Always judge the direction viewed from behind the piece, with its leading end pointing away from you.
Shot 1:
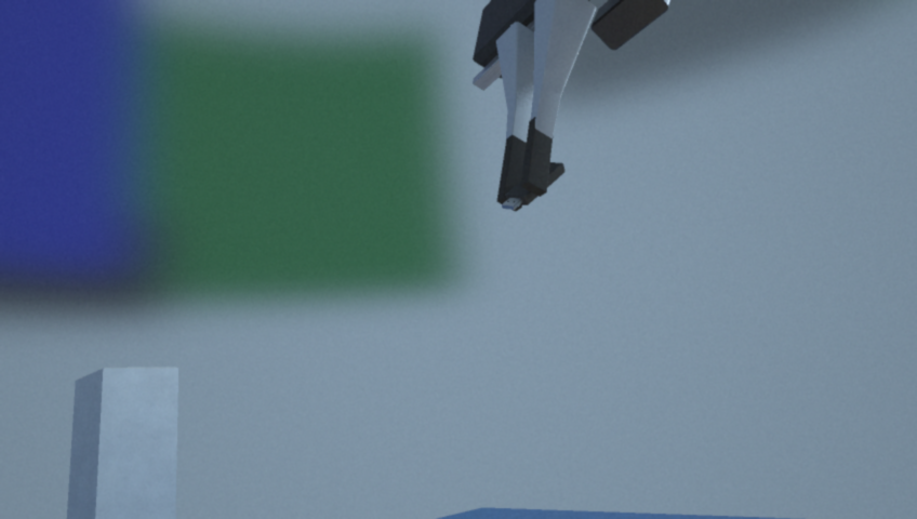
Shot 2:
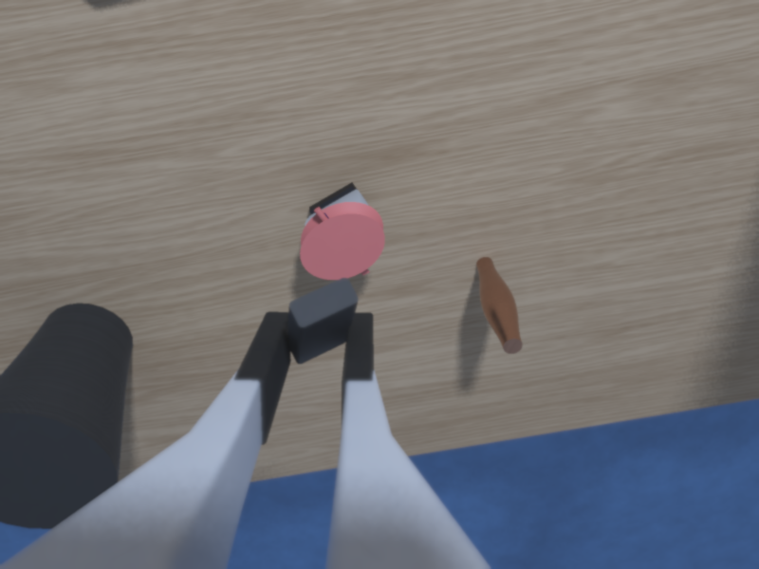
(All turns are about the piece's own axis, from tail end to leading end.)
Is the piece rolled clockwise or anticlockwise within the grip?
anticlockwise
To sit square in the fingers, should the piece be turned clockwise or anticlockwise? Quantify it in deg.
clockwise, 28°
